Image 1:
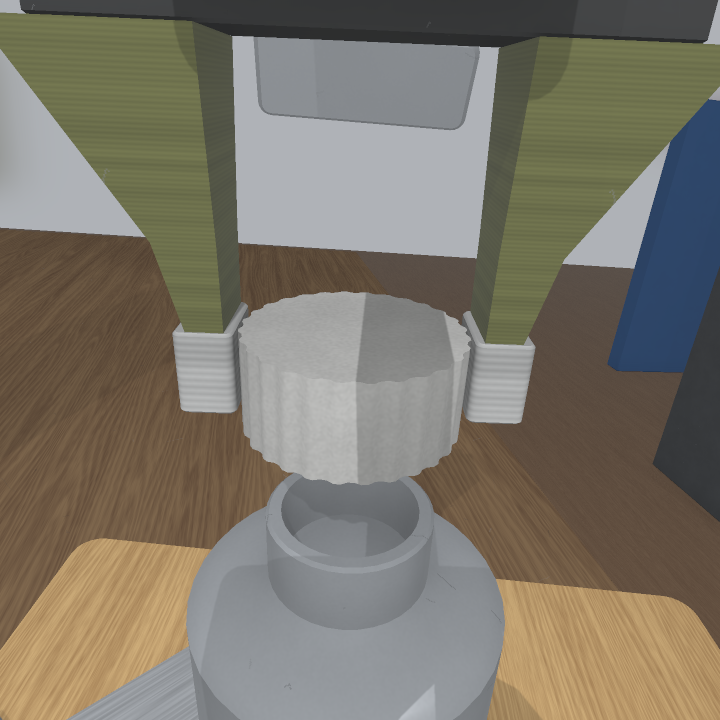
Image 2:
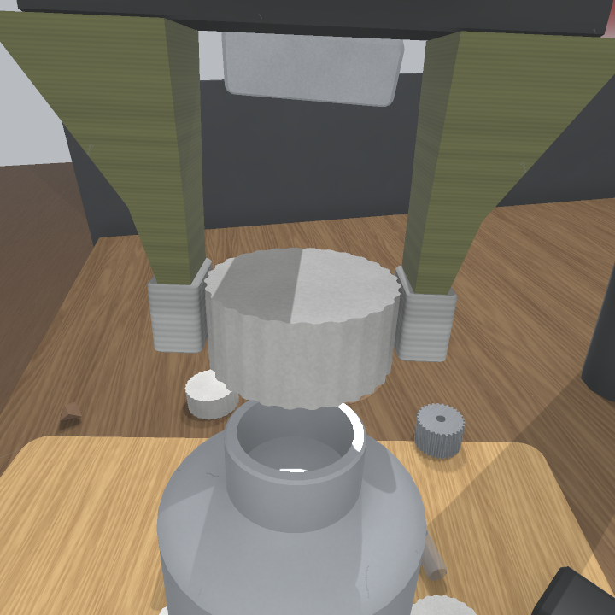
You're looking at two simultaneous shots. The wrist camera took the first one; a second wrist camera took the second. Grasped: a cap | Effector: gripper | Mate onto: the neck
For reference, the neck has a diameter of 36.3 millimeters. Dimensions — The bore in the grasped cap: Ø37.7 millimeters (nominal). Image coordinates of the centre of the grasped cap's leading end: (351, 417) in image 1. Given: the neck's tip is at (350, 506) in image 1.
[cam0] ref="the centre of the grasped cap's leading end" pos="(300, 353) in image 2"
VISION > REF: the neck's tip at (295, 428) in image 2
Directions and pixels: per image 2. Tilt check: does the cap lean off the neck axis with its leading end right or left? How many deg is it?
0 degrees
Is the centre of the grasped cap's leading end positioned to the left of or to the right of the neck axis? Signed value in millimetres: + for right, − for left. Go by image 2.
0.5
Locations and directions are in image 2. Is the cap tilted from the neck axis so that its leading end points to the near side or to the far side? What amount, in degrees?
0 degrees
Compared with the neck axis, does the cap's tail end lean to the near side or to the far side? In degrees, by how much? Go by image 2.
0 degrees
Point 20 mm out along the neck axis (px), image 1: (353, 427)
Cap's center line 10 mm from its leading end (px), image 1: (353, 372)
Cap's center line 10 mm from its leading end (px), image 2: (301, 315)
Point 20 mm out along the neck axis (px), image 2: (298, 362)
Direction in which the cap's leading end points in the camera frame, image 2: [-0.03, 0.90, 0.43]
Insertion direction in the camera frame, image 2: [-0.04, 0.90, 0.43]
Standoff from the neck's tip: 22.4 mm
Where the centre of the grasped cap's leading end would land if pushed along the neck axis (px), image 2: (297, 428)
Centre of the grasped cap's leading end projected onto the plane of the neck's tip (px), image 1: (347, 506)
